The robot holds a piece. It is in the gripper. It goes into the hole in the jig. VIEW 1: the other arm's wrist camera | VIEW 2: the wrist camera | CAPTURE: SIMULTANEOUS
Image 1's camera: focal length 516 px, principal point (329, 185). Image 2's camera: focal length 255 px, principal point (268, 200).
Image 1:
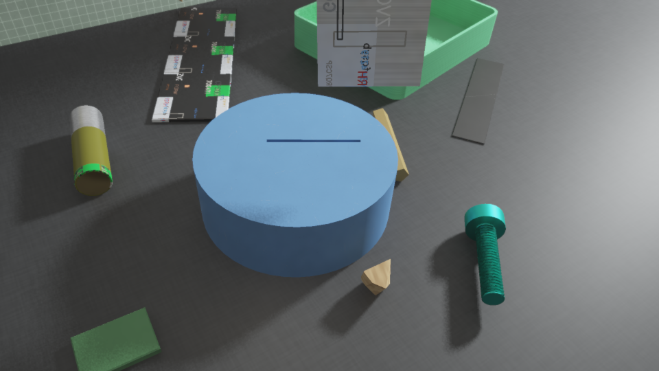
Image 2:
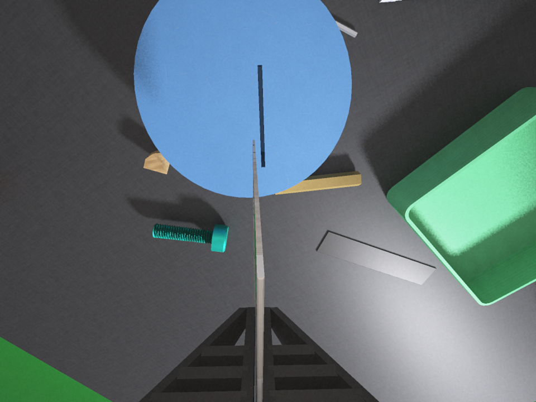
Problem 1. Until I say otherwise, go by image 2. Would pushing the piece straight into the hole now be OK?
Not yet. Tilt the piece's back end 2.5° down in the image, pivoting on its leading end. Twist it 2.5° counterclockwise, as seen from its back end. Move the piece 4 mm right and 28 mm up in the image. Then push it straight in.
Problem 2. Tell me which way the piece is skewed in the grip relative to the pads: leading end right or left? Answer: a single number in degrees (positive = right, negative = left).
-1.8
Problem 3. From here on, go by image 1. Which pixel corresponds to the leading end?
(368, 86)
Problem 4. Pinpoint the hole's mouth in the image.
(313, 140)
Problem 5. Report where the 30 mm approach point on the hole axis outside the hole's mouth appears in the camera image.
(315, 98)
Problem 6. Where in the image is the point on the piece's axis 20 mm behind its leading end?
(371, 51)
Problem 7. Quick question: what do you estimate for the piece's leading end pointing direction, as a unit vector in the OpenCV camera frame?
[0.00, 0.74, 0.67]
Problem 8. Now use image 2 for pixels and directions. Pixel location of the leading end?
(253, 197)
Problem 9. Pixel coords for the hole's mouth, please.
(261, 120)
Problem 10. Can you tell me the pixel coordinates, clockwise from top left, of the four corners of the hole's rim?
(257, 65), (262, 65), (265, 167), (261, 167)
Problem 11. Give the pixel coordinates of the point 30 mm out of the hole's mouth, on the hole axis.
(262, 131)
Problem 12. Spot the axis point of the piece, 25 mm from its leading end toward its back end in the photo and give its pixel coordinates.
(254, 223)
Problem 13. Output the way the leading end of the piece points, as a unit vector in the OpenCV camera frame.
[-0.06, -0.41, 0.91]
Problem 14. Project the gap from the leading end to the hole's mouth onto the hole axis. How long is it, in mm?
41 mm
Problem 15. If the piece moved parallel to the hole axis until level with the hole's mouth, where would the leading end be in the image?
(255, 168)
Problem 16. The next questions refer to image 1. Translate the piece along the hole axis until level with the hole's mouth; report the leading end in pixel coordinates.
(362, 146)
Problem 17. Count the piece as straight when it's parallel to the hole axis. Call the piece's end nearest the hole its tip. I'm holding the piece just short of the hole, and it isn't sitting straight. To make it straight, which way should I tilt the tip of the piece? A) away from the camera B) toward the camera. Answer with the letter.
A
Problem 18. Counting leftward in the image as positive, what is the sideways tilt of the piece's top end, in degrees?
2.7°
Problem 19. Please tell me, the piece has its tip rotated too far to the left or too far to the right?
Too far to the right.
